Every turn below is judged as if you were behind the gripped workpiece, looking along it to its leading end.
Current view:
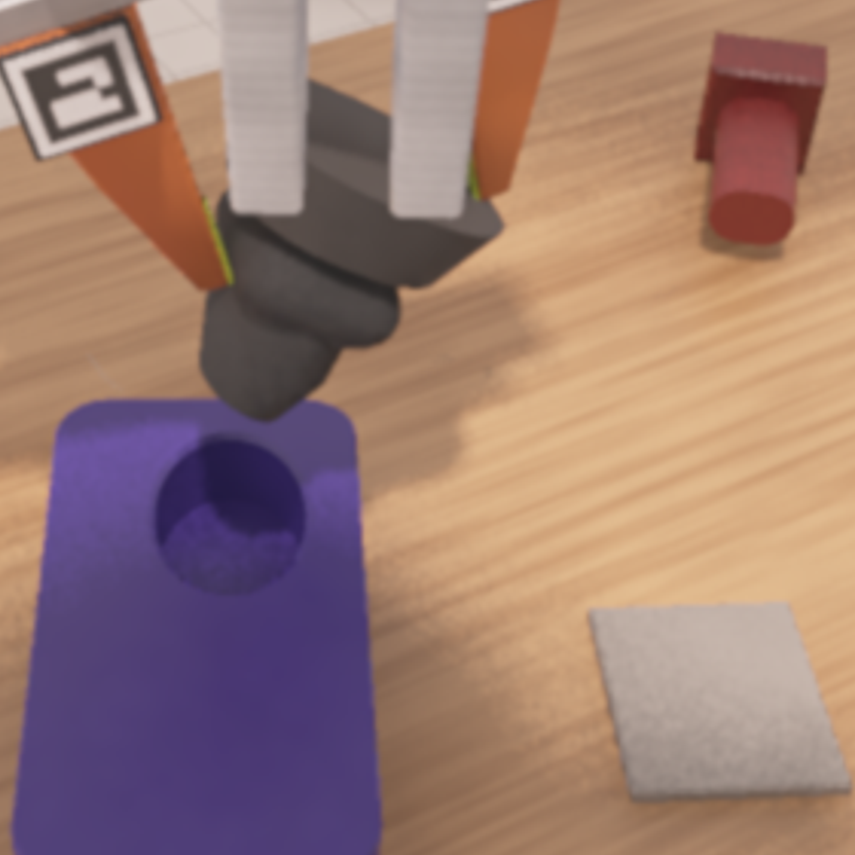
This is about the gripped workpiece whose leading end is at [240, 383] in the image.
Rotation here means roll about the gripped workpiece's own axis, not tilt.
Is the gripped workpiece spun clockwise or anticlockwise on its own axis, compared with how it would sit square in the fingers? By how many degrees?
3° anticlockwise
